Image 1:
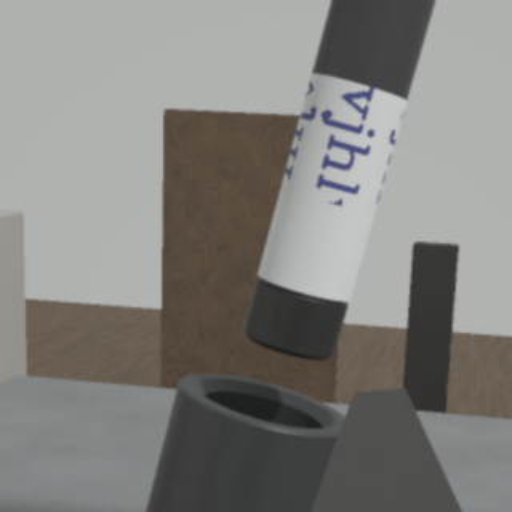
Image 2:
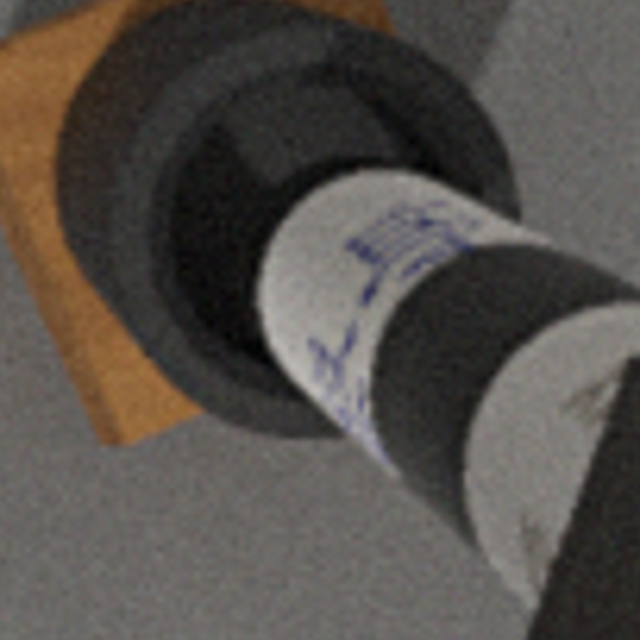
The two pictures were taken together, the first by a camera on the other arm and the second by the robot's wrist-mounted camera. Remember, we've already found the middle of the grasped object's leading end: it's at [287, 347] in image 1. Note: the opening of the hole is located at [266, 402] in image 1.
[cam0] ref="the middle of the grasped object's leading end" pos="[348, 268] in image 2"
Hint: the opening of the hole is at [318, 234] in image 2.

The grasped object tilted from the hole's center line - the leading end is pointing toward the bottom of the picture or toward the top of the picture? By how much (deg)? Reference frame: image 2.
0 degrees

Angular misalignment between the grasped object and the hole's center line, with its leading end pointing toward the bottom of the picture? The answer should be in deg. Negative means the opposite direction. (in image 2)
0

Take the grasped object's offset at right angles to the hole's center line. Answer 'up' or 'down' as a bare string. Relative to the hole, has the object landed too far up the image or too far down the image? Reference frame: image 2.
down

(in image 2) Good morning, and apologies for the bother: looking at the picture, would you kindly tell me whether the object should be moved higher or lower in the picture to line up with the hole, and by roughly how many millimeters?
Higher, by 1.1 mm
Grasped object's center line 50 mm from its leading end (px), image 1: [364, 67]
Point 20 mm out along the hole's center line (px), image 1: [295, 297]
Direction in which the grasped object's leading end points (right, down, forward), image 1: [-0.27, 0.94, 0.21]
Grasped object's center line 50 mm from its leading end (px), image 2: [525, 395]
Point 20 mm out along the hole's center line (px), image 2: [373, 272]
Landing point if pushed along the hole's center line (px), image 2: [319, 247]
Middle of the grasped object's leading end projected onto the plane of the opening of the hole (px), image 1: [271, 404]
